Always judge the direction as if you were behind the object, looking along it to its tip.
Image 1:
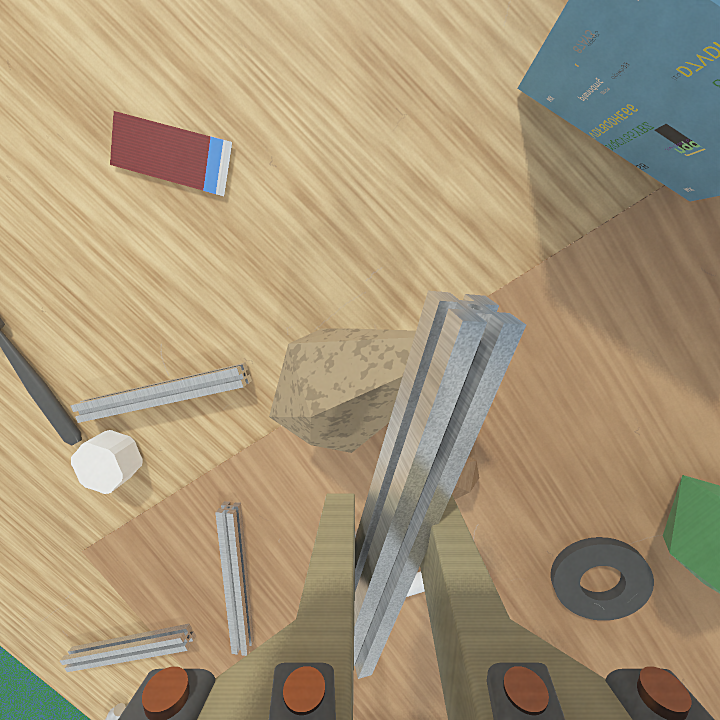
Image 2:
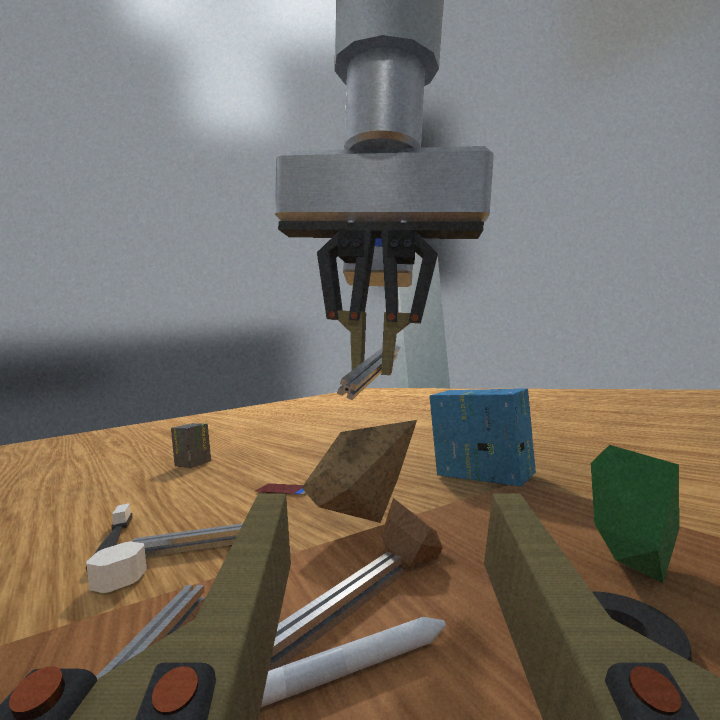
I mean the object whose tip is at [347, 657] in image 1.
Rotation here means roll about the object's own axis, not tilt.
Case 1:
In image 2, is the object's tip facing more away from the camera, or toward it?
toward
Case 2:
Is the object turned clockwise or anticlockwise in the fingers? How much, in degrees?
anticlockwise, 17 degrees
